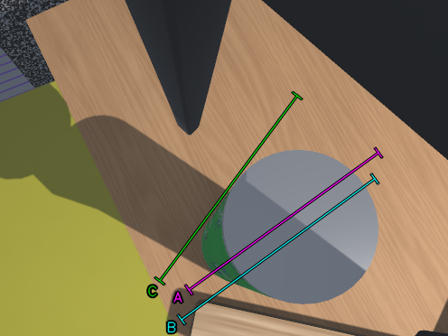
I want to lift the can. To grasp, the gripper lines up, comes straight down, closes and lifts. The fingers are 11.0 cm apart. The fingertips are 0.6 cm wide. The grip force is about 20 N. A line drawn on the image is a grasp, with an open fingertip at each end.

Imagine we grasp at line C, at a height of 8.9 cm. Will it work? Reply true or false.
false
